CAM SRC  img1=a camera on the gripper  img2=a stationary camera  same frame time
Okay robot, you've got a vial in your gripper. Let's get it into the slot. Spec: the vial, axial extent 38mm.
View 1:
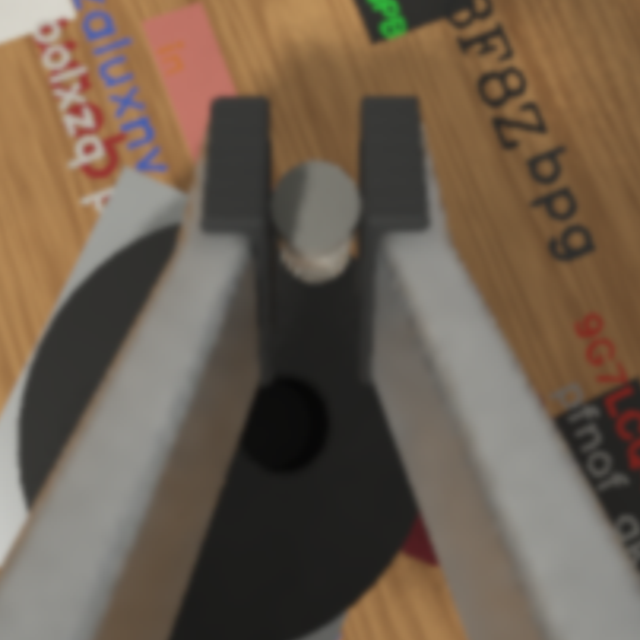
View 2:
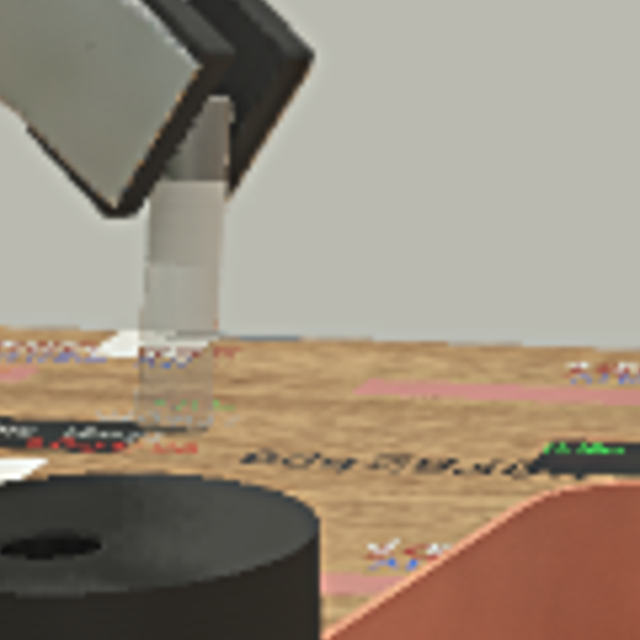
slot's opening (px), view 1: [285, 424]
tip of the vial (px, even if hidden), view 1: [315, 246]
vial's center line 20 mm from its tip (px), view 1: [315, 227]
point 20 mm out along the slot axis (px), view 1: [309, 425]
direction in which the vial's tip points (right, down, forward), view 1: [-0.04, 0.30, 0.95]
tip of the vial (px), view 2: [172, 430]
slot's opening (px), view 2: [49, 543]
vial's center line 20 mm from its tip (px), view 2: [184, 253]
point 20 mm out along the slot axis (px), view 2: [42, 375]
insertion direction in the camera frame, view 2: [0.03, 0.99, 0.12]
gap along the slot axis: 16.5 mm
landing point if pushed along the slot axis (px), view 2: [178, 572]
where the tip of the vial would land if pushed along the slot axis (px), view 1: [295, 260]
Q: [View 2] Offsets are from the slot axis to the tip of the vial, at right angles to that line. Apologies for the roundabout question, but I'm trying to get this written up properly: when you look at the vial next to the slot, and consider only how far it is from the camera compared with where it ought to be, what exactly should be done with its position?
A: Move it farther from the camera
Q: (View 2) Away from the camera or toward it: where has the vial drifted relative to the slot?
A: Toward it
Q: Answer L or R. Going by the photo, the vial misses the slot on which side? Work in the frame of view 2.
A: R
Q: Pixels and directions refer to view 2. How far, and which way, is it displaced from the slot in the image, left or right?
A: 14.6 mm right
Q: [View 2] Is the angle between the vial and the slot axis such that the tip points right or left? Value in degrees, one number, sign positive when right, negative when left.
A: -6
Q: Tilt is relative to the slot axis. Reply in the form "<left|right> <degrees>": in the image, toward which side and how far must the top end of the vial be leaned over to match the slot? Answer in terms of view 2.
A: left 6
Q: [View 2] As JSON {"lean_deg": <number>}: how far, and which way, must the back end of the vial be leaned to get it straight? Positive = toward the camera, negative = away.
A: {"lean_deg": 7}
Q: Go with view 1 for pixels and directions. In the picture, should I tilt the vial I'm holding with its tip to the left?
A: Yes
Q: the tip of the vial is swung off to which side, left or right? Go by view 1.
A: right
